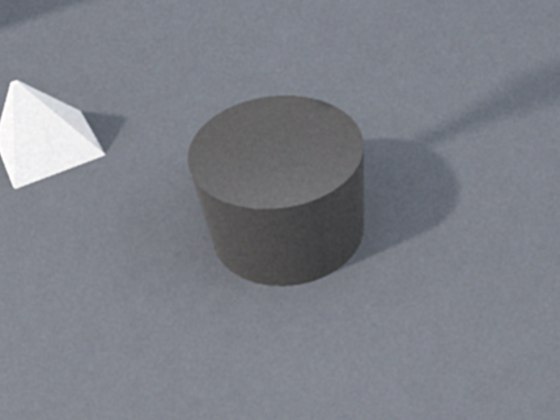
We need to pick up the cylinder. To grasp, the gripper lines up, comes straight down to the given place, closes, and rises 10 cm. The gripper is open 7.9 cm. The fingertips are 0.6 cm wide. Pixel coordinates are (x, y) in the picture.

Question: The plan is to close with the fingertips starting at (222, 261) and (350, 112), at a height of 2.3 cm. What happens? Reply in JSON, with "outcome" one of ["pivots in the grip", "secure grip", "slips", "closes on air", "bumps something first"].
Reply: {"outcome": "secure grip"}
